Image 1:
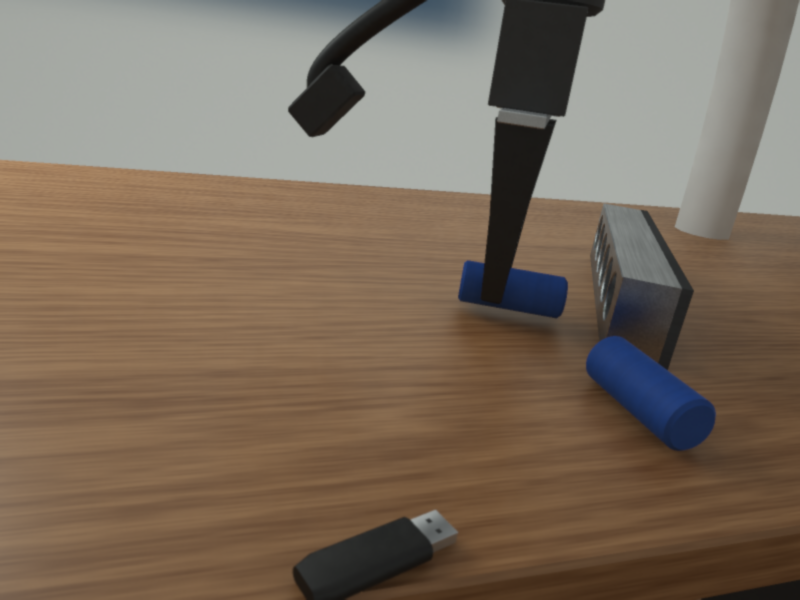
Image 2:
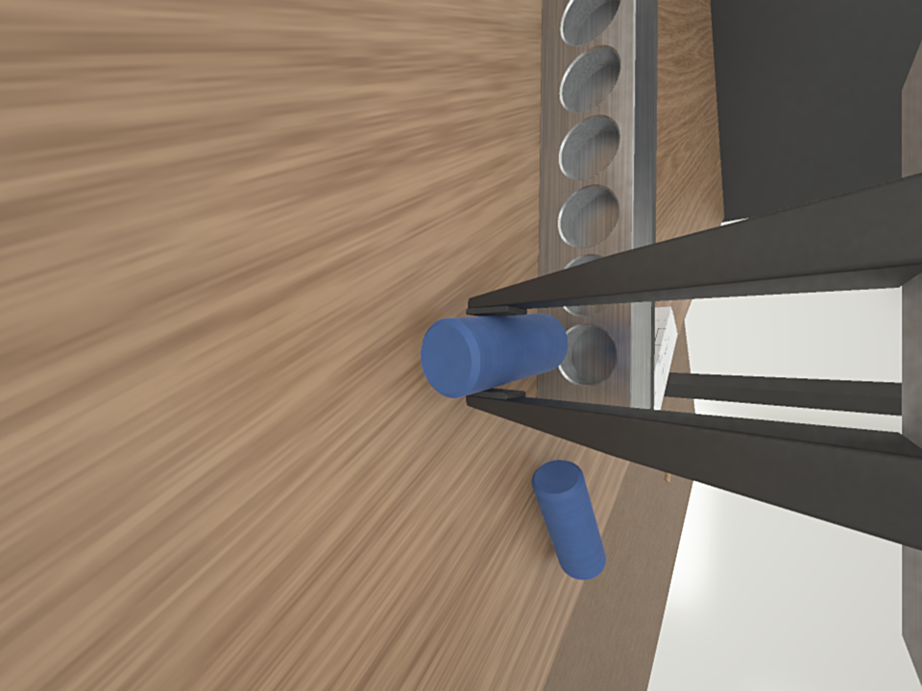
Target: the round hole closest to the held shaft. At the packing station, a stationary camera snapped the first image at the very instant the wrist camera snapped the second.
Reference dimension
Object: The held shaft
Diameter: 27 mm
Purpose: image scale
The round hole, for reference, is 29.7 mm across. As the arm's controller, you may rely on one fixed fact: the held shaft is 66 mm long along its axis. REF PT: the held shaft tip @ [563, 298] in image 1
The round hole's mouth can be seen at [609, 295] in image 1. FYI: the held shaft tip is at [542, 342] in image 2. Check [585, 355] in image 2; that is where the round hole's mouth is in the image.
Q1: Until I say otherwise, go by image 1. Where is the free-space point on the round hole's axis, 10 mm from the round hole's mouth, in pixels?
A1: [592, 292]

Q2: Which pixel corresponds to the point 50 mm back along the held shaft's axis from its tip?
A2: [485, 284]

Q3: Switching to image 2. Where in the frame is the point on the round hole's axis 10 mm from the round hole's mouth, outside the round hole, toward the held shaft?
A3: [576, 355]

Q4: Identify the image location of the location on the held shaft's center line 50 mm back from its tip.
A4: [474, 353]

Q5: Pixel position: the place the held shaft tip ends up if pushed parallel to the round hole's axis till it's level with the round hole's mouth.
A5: [567, 343]

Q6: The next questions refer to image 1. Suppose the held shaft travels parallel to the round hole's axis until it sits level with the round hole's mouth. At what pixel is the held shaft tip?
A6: [605, 307]

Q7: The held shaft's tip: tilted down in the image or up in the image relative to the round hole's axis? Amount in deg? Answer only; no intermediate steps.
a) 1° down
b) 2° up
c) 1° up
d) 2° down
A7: b

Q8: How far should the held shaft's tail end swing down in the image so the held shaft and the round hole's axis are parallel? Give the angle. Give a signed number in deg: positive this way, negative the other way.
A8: -2

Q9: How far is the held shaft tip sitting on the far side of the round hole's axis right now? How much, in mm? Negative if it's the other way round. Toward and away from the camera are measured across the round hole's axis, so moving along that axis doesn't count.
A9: 8

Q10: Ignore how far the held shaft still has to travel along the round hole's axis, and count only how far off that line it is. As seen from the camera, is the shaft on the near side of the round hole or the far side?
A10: far

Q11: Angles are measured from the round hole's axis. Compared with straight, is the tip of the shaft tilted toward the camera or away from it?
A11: The tip is tilted 6° away from the camera.

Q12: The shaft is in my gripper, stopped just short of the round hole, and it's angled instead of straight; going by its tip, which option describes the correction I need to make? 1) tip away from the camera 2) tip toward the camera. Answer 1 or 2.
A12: 2
